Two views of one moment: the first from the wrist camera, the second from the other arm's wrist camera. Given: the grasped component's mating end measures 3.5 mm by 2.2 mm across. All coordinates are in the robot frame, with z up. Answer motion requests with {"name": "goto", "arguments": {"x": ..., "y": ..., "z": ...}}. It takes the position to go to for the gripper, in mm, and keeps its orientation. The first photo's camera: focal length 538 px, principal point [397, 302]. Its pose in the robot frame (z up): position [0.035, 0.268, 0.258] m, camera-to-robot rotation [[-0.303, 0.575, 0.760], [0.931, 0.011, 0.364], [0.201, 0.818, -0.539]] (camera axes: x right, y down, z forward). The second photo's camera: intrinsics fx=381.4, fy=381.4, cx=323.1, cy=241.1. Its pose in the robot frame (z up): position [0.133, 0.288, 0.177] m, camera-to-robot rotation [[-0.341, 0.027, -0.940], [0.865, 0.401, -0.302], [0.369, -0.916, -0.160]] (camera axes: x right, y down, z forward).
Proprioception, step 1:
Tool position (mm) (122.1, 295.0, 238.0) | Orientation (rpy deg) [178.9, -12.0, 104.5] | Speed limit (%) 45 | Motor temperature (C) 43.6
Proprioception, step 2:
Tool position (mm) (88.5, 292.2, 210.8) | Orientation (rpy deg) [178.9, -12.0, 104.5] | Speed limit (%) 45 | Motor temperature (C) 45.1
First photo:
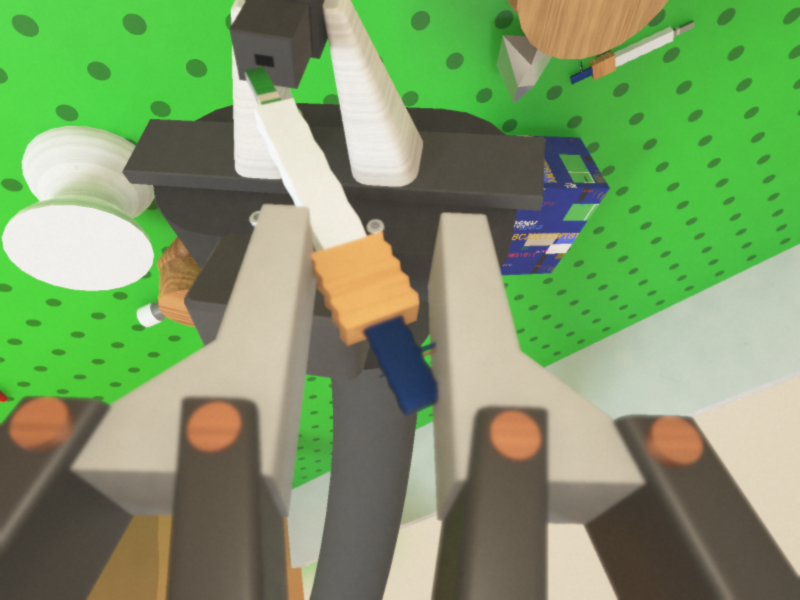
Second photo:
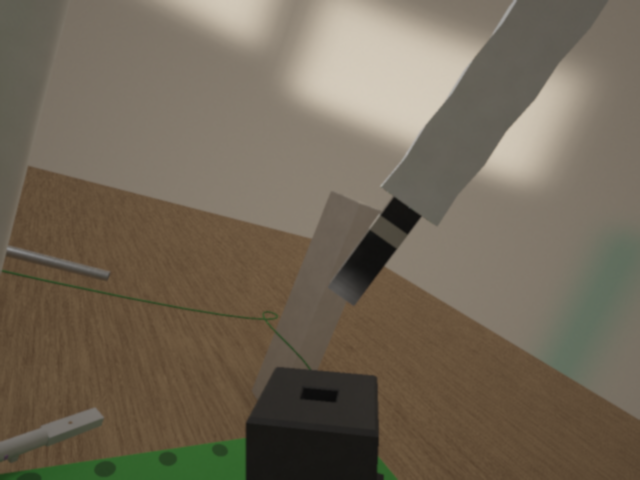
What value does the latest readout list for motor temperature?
45.1 C
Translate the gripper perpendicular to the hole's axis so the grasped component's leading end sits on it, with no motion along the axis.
{"name": "goto", "arguments": {"x": 92.7, "y": 291.7, "z": 210.2}}
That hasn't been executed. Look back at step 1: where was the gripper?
(122.1, 295.0, 238.0)
